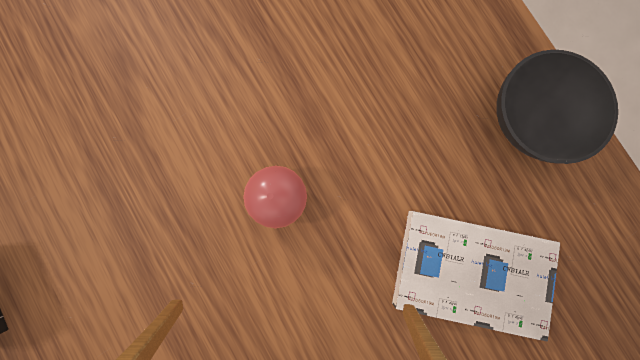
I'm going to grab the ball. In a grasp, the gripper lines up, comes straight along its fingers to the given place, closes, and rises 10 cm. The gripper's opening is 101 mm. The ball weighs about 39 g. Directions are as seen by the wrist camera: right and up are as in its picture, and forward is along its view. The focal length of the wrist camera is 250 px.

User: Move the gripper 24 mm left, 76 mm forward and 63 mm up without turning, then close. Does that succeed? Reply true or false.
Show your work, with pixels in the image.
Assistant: Open fingertips: (206, 172) and (338, 175)
Their height above the table: 38 mm
Way in: clear.
The fingers overlap it by 11 mm from their tips.
They meet a corner or a slope.
That's too steep for friction to hold.
Answer: false

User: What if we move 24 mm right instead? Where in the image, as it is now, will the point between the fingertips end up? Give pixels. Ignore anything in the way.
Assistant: (345, 306)

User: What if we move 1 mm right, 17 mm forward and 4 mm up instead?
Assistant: (299, 282)

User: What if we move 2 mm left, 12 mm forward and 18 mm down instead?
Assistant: (291, 329)

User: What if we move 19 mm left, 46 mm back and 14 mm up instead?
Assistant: (205, 342)

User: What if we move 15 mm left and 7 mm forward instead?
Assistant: (265, 299)

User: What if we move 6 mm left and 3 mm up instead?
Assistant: (280, 300)

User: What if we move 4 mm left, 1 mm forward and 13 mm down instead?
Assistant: (284, 334)

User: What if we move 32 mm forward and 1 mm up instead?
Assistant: (299, 276)
